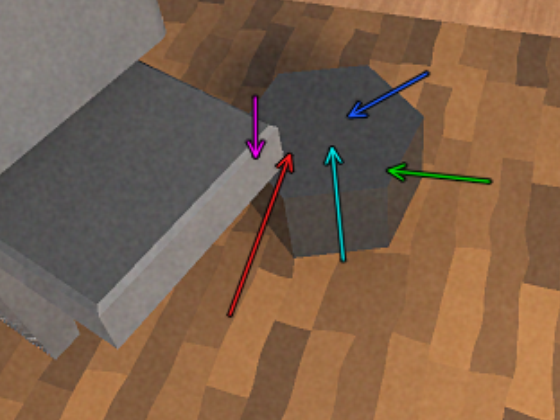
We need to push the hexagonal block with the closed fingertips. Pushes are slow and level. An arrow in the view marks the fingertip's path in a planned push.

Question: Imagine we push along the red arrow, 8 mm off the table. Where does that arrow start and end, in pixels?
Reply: From (229, 315) to (289, 155)

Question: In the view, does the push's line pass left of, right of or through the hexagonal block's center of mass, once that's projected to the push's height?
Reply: Left of it

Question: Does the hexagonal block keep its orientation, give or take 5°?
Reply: No
